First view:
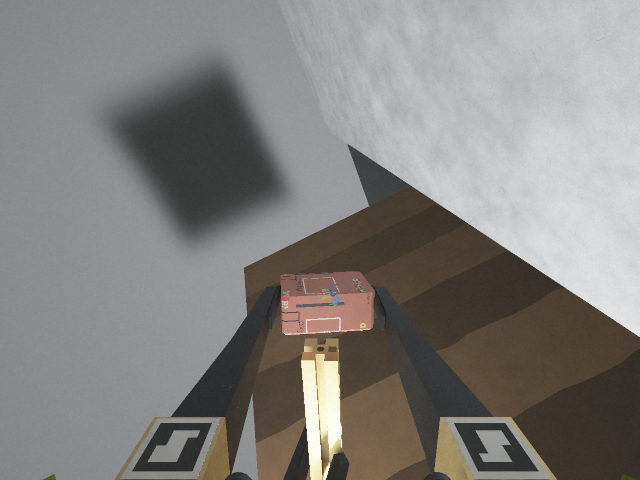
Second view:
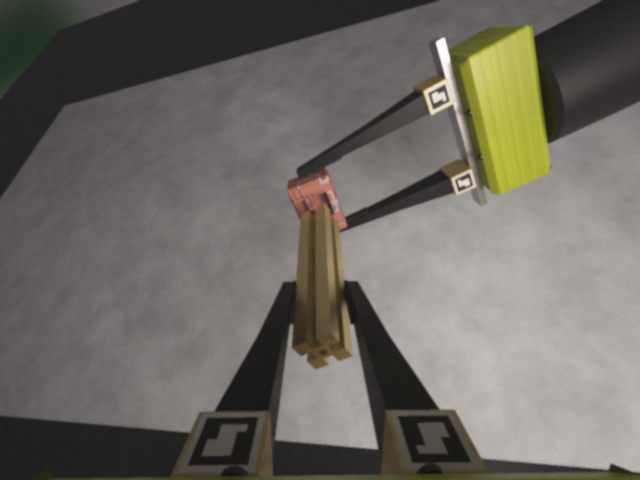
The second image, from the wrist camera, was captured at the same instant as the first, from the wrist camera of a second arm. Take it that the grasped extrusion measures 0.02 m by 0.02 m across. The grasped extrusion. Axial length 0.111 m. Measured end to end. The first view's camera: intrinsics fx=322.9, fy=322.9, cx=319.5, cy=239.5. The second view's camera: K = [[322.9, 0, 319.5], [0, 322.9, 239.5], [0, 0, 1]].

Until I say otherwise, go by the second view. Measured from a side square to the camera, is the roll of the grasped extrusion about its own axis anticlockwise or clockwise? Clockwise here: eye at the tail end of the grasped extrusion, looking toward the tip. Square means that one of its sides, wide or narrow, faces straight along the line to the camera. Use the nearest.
anticlockwise
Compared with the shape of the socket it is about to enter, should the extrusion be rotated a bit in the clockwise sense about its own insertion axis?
Yes
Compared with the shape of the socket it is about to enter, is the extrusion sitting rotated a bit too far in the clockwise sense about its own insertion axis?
No
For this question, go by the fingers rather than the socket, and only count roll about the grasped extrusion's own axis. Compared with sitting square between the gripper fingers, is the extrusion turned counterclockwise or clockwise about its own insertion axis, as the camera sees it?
Counterclockwise
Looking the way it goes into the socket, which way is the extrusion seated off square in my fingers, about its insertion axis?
Counterclockwise
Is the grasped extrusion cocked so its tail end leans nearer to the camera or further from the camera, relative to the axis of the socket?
further
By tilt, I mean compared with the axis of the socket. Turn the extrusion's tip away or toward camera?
away
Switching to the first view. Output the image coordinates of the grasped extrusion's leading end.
(320, 349)
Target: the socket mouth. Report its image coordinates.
(320, 320)
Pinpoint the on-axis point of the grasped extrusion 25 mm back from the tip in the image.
(322, 384)
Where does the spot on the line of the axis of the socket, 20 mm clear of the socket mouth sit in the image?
(320, 351)
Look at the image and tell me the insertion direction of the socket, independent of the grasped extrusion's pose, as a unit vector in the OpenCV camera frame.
[0.00, -0.97, -0.23]
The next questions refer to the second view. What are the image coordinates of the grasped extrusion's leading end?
(319, 218)
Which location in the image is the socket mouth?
(318, 207)
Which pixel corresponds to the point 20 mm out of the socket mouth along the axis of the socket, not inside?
(320, 219)
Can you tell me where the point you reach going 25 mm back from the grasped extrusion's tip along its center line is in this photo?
(320, 239)
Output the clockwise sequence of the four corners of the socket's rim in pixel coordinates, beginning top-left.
(301, 201), (326, 191), (335, 214), (310, 222)
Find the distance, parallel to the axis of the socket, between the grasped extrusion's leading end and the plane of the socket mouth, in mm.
18.3 mm
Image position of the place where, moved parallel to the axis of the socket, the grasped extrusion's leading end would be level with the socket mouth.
(318, 207)
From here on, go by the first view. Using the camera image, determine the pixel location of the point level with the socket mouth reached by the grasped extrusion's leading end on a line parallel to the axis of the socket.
(320, 319)
